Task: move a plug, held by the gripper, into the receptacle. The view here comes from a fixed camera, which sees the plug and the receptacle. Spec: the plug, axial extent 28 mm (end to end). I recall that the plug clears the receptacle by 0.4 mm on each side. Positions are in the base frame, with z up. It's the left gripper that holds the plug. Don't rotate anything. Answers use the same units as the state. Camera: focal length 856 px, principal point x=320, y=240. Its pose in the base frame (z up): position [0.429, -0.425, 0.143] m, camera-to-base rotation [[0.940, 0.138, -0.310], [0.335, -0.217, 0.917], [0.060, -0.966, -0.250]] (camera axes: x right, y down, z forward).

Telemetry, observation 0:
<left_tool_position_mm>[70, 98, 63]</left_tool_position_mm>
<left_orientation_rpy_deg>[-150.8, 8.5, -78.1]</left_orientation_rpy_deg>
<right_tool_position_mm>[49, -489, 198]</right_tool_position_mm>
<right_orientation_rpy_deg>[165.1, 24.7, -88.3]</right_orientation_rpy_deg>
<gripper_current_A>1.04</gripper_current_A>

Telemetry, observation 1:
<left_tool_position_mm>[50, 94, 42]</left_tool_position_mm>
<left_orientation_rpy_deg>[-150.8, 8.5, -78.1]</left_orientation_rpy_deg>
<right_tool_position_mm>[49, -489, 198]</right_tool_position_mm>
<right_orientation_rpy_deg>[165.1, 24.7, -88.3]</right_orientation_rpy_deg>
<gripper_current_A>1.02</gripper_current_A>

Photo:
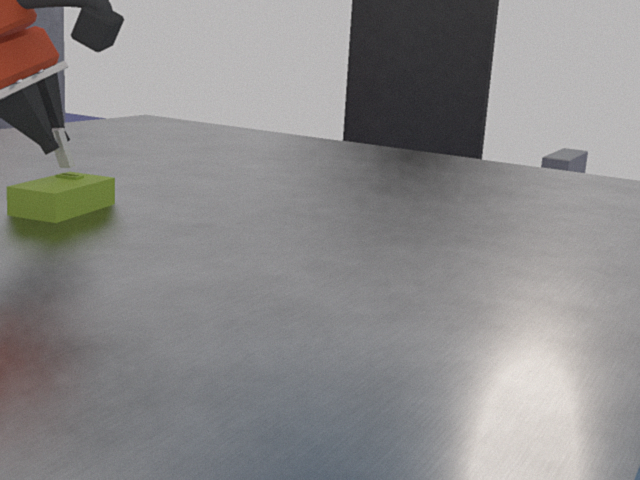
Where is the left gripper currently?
[50, 94, 42]
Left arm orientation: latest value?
[-150.8, 8.5, -78.1]
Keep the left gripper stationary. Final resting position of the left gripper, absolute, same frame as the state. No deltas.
[50, 94, 42]
